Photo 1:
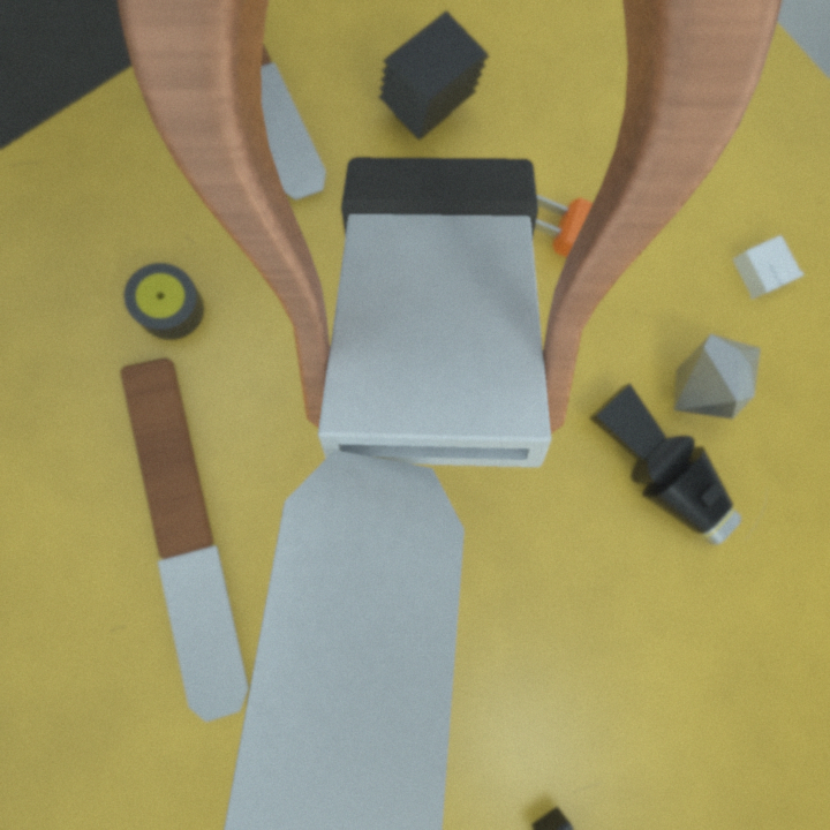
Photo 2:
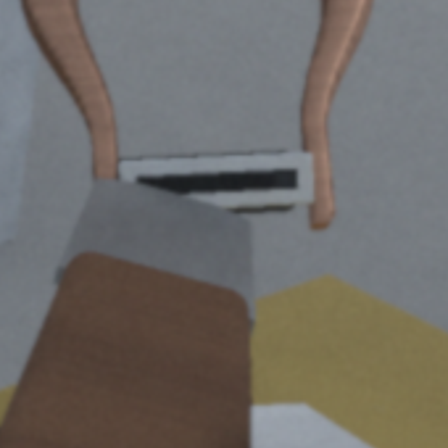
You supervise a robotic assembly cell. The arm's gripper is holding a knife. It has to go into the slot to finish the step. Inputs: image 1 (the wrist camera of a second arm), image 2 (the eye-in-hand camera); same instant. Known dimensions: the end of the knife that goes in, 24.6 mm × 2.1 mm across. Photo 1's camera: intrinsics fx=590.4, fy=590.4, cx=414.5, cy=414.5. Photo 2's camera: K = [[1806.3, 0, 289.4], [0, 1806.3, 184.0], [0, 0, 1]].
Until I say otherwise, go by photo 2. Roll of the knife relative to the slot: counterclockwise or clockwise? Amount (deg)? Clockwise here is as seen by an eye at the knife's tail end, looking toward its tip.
18 deg clockwise

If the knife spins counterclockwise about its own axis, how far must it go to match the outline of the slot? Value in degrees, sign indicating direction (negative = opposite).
+18

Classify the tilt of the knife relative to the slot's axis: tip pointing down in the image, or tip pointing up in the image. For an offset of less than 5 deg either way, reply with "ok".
up

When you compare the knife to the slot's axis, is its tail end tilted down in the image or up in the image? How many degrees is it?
11 deg down

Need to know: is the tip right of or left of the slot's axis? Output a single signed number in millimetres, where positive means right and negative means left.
-6.9

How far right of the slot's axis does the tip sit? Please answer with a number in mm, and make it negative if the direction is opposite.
-6.9

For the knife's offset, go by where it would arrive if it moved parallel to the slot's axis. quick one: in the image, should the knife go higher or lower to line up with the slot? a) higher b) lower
a

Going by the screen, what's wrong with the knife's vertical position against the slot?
It's low

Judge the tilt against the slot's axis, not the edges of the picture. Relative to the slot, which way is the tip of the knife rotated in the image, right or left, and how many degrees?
Right, 4 degrees

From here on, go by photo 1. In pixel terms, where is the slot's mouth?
(433, 452)

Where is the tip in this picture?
(383, 460)

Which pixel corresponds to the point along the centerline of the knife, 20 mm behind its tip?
(364, 610)

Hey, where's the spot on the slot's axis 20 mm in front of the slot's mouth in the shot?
(430, 600)

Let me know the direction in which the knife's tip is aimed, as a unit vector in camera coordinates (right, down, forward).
[0.10, -0.93, 0.35]

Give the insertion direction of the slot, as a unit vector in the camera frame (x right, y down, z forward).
[0.04, -0.85, 0.52]

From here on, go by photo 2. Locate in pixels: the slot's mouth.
(217, 182)

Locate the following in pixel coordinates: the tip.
(174, 196)

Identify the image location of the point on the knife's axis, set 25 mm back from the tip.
(168, 227)

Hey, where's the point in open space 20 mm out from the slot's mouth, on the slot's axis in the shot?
(224, 181)

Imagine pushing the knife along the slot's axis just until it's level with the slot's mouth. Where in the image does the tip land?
(173, 196)

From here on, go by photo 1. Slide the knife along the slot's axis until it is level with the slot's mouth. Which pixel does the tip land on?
(383, 457)

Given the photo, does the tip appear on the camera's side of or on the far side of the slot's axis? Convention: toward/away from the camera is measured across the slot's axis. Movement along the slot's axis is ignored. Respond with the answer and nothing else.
far side

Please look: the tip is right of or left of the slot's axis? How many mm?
6.9 mm left
